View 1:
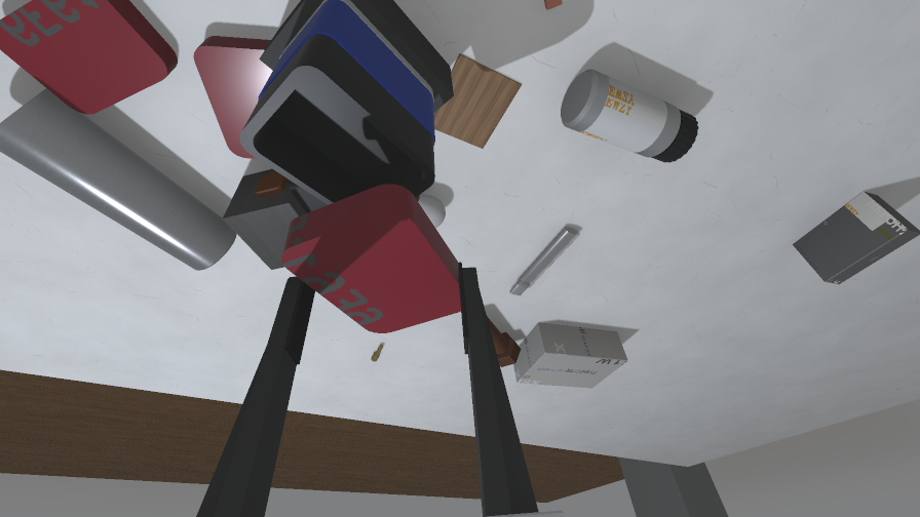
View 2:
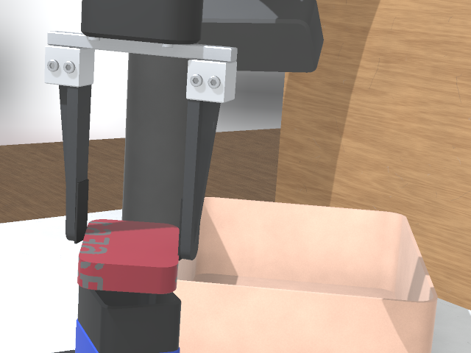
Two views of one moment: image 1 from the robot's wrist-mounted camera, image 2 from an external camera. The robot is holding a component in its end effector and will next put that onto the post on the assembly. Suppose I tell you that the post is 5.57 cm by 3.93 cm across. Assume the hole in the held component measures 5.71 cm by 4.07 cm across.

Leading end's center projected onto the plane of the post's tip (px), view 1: [389, 218]
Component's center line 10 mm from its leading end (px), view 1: [386, 279]
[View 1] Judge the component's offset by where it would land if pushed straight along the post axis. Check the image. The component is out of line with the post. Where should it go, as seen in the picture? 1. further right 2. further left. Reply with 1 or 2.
2
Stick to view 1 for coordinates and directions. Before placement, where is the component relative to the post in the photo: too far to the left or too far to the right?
It's too far to the right.
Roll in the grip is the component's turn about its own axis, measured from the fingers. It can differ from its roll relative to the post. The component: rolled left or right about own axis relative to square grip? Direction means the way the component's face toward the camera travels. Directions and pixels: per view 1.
Left
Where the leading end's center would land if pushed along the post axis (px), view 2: [127, 308]
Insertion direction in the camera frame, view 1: [-0.07, -0.75, 0.66]
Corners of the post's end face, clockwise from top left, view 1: [304, 56], [442, 178], [369, 232], [232, 142]
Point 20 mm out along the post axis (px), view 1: [335, 199]
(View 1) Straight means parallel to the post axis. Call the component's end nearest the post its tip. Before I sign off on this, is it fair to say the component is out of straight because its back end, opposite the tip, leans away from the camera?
Yes
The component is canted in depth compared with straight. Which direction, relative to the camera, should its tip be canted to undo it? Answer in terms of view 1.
Away from the camera
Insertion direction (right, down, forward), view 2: [-0.07, 0.98, 0.21]
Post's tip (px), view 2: [128, 287]
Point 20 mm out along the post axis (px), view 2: [130, 249]
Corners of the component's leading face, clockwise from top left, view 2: [88, 242], [177, 248], [176, 295], [75, 288]
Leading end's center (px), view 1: [386, 256]
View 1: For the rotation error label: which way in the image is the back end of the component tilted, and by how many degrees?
Right, 3°
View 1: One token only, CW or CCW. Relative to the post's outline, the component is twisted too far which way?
CW
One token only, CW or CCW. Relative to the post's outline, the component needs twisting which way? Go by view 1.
CCW
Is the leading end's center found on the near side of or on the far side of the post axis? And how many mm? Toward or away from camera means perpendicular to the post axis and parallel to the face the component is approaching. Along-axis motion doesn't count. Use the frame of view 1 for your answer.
23 mm to the far side
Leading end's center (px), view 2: [129, 267]
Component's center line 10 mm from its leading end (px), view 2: [131, 246]
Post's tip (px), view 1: [343, 161]
